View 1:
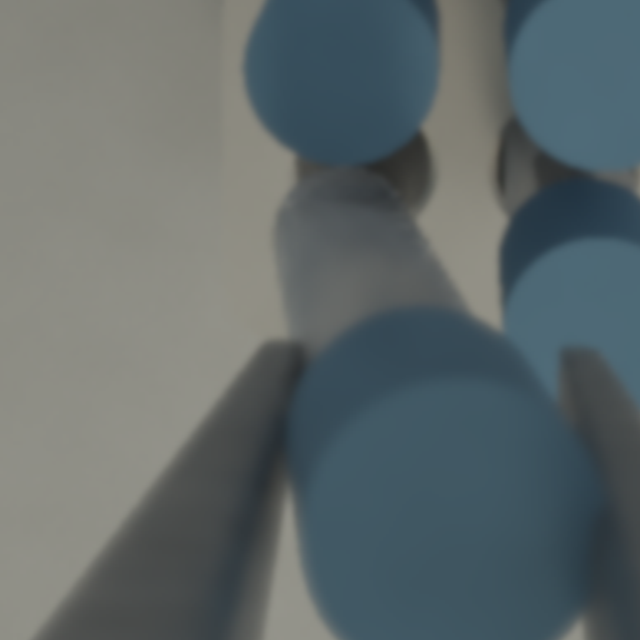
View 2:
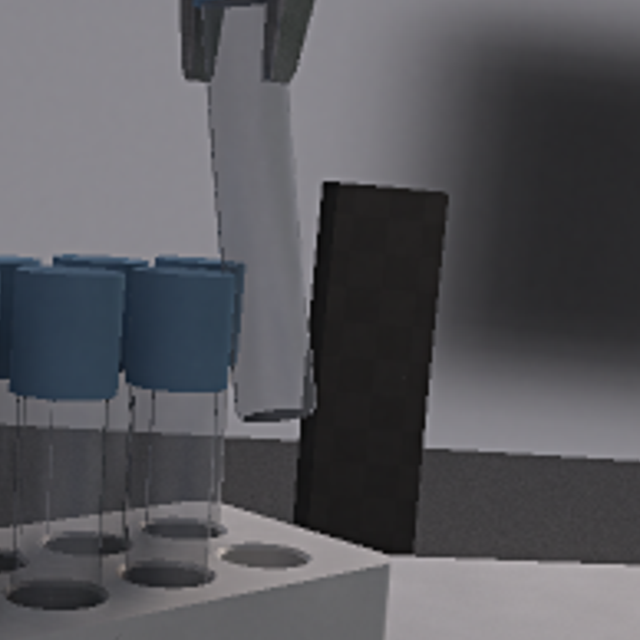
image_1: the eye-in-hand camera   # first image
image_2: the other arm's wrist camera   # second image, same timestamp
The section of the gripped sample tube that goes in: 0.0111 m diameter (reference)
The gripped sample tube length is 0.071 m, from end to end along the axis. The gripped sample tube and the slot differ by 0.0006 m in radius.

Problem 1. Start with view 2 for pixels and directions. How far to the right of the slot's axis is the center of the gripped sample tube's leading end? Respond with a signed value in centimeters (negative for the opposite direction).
0.05

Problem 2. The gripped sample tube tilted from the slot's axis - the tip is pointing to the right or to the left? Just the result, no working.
Right

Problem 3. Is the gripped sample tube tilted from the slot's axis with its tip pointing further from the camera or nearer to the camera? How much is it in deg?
1° further

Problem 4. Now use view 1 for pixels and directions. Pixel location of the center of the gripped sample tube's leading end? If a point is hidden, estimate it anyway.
(341, 234)

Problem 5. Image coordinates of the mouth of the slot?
(362, 165)

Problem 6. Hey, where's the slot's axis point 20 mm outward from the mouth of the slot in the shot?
(351, 236)

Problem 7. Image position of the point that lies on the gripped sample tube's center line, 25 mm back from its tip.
(367, 302)

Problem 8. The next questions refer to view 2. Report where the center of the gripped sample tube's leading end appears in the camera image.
(276, 415)

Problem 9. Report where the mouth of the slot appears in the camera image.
(264, 555)

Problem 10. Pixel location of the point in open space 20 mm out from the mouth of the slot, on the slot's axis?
(273, 415)

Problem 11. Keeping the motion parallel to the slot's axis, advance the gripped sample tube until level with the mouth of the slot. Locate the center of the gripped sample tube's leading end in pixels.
(267, 557)

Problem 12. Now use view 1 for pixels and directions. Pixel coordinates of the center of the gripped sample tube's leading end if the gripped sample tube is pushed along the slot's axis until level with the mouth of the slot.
(353, 163)
